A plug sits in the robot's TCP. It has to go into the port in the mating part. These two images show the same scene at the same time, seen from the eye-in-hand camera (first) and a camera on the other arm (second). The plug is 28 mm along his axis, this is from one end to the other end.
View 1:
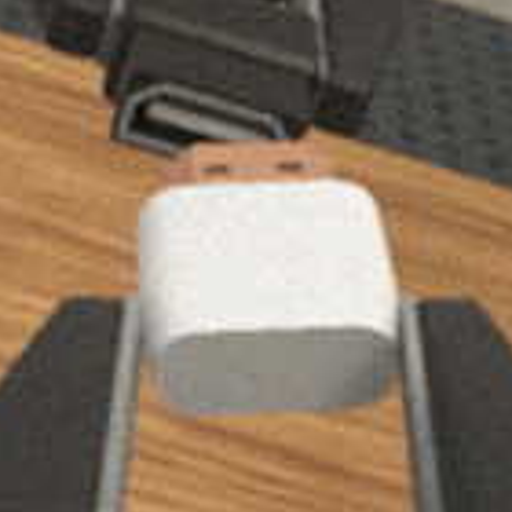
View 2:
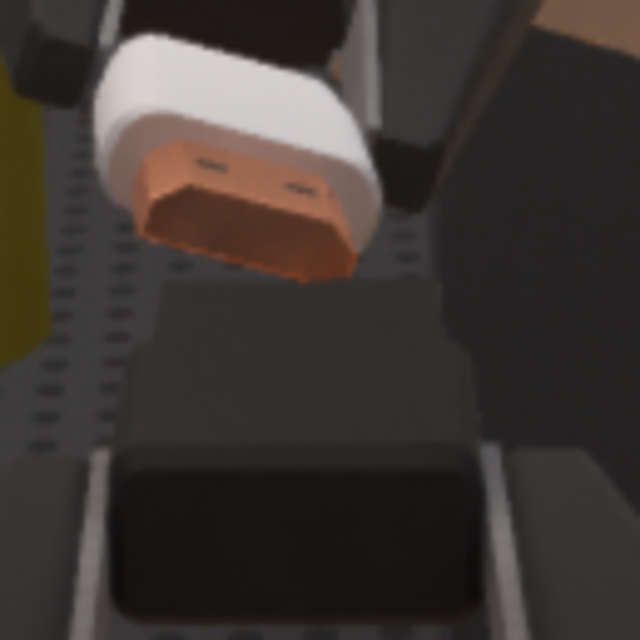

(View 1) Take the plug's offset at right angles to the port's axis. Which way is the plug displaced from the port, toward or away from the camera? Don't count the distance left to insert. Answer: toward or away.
toward
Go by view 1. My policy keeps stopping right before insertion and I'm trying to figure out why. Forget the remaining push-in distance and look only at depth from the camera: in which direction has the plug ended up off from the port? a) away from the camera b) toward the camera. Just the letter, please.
b
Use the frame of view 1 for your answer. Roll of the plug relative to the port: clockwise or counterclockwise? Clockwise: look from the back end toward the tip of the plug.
Counterclockwise
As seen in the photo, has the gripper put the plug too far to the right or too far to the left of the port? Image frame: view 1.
It has put it too far to the right.
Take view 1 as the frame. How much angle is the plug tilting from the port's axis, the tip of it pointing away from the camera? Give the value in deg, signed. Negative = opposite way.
-6
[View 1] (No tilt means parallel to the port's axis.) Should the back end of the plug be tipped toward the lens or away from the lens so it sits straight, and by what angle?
Toward the lens, 6°
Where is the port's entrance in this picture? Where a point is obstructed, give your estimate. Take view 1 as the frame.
(208, 130)
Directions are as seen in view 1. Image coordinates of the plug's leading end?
(249, 165)
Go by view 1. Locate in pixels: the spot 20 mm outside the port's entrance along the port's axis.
(201, 233)
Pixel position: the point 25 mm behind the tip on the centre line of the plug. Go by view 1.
(273, 344)
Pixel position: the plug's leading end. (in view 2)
(252, 232)
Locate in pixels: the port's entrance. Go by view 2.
(300, 336)
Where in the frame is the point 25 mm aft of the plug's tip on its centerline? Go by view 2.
(224, 115)
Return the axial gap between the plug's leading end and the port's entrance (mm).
9.9 mm
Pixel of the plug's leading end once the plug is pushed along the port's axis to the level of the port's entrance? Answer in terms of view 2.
(247, 300)
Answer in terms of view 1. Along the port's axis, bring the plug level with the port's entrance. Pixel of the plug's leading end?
(250, 118)
